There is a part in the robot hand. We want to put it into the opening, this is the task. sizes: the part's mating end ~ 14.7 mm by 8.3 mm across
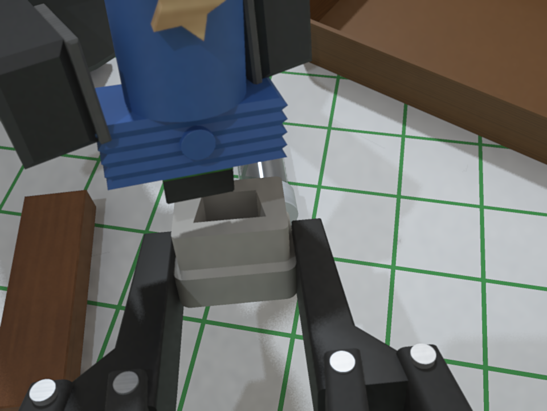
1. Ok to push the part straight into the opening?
Not yet. Tilt the part's tail end 2.7 degrees to the left, pivoting on its tip. Roll it 13.2 degrees clockwise, as seen from its tail end. Move the part 7 mm to the right and 5 mm away from the viewer. Then guide it straight in.
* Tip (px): (197, 186)
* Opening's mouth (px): (229, 205)
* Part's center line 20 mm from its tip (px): (187, 105)
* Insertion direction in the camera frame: [0.05, 0.76, 0.64]
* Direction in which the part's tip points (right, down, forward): [0.00, 0.77, 0.64]
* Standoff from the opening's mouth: 11 mm
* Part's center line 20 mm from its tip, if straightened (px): (182, 106)
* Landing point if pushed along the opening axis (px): (203, 222)
